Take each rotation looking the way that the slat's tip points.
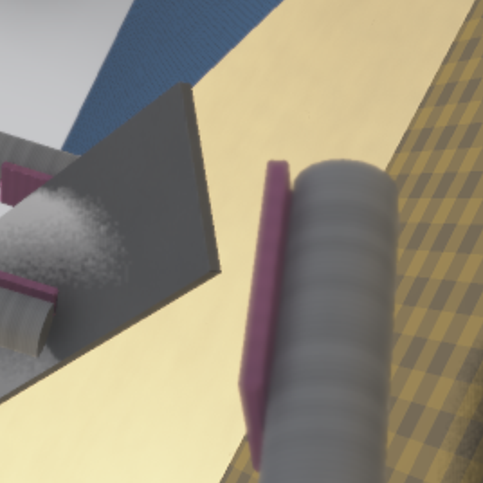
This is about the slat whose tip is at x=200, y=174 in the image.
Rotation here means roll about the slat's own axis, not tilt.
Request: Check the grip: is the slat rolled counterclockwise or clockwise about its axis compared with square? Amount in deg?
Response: 31° clockwise
